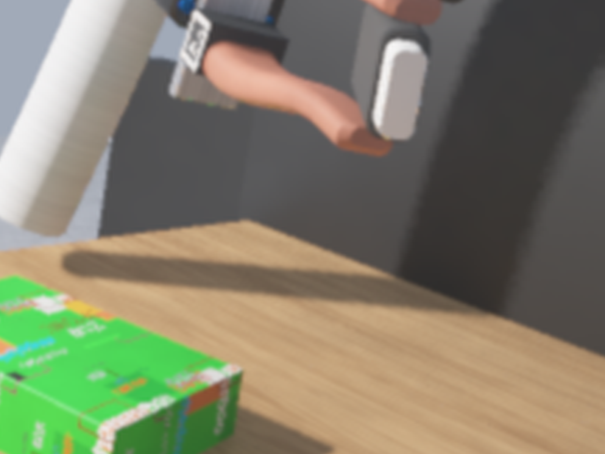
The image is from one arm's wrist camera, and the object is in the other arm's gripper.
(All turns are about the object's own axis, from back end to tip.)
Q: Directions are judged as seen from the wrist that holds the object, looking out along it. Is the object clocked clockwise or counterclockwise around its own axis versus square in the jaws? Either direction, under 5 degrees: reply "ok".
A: Clockwise
